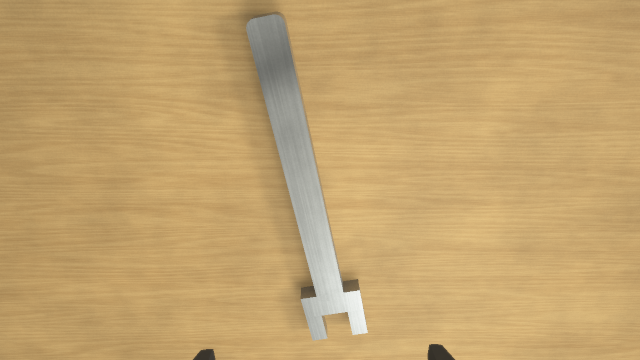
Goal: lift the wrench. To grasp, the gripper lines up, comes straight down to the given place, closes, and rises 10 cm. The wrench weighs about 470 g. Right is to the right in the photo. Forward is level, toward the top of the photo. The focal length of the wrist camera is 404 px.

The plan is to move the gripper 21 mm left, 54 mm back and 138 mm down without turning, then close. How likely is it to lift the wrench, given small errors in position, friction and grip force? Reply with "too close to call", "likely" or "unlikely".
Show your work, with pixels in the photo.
Open fingertips: (237, 228) and (334, 226)
Their height above the table: 6 mm
Way in: clear.
The fingers overlap it by 5 mm from their tips.
Width at the pads: 20 mm
Once gripped, the pads press on it about 5° from head-on.
Weight: about 470 g
Center of mass: (313, 220), 4 mm horizontally from the middle of where it's gripped
The pads can hold that.
Answer: likely

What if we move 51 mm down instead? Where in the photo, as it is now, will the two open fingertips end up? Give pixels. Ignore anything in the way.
(241, 246) and (397, 242)

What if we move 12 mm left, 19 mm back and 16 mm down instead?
(198, 352) and (377, 348)
